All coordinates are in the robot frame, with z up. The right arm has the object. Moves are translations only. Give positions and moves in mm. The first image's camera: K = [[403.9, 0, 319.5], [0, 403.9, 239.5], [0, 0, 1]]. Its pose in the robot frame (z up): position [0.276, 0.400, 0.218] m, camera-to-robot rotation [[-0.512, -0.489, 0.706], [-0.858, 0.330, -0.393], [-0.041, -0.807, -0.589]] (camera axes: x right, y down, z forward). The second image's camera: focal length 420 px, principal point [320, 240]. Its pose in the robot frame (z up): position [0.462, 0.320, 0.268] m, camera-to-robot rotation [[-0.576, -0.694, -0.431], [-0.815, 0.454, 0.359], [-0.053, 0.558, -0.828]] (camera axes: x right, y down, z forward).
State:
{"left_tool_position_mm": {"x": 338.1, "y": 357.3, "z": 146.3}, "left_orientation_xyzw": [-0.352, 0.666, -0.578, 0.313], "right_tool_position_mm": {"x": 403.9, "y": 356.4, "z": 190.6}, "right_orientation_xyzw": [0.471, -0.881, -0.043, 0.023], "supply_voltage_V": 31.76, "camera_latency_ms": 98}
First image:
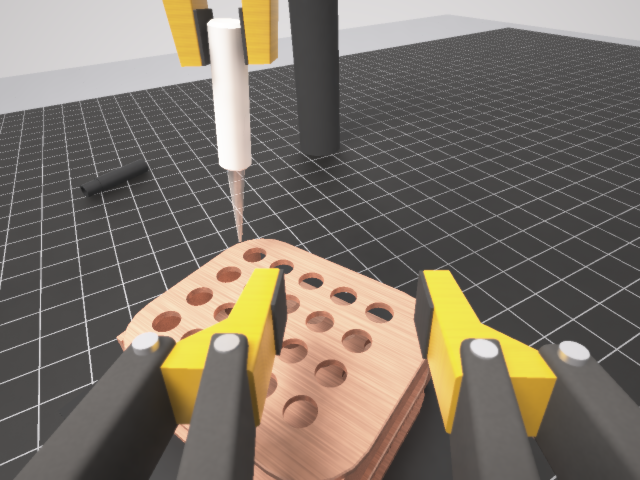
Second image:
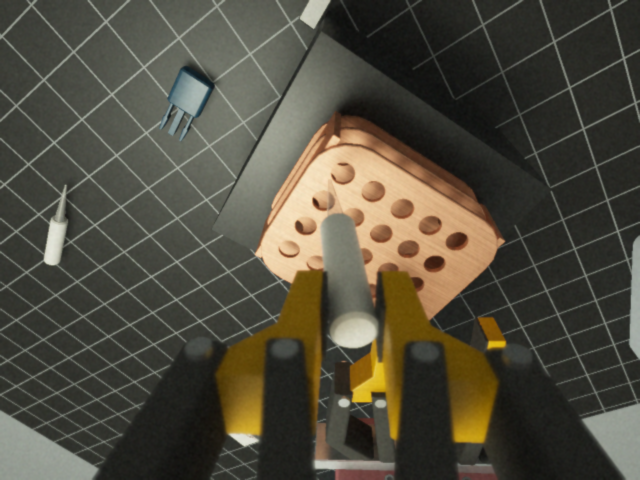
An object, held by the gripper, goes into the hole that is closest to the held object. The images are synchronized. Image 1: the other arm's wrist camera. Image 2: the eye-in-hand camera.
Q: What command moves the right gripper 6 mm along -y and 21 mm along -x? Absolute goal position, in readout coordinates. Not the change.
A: {"x": 382.9, "y": 350.4, "z": 190.6}
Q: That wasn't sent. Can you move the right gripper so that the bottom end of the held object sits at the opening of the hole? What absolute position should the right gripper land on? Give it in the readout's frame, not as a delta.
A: {"x": 400.8, "y": 352.5, "z": 183.8}
